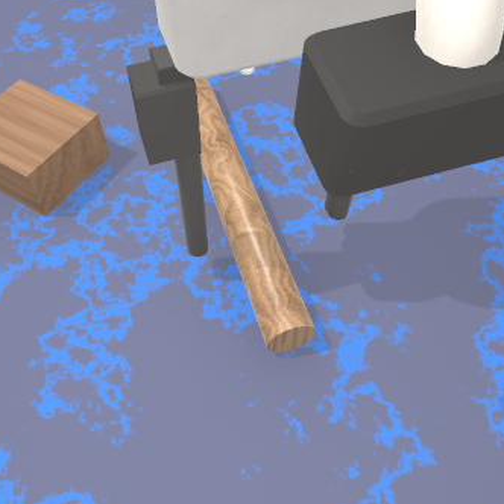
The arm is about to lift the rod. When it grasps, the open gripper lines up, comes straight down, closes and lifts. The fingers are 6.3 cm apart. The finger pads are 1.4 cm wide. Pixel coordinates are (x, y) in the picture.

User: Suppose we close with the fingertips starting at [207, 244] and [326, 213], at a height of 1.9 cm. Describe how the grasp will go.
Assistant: It slips out as the fingers close.
